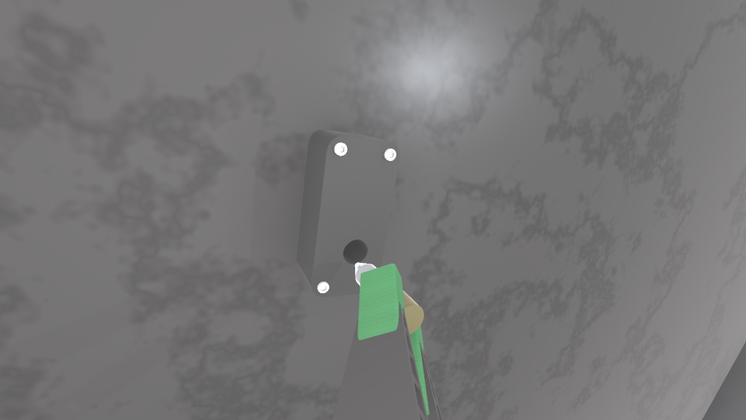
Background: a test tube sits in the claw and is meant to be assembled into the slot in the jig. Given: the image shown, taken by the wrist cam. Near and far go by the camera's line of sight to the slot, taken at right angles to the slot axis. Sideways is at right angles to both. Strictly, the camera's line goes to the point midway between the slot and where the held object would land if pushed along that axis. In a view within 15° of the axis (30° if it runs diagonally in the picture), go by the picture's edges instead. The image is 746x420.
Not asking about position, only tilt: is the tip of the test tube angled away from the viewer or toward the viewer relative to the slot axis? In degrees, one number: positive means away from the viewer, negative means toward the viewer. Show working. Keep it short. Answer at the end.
If it were straight, the test tube would be seen about 35° from end-on
It's seen about 37° from end-on
Its rear end leans 37 - 35 = 2° away from the viewer, so its tip points toward the viewer
Answer: -2

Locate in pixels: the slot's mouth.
(355, 252)

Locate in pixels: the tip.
(357, 265)

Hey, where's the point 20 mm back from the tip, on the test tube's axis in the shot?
(378, 287)

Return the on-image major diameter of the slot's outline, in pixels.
27

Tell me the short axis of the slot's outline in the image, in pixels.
22

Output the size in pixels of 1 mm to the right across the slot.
2.2

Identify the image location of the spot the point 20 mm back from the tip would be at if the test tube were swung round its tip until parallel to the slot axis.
(377, 287)

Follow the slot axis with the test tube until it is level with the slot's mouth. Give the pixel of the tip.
(351, 258)
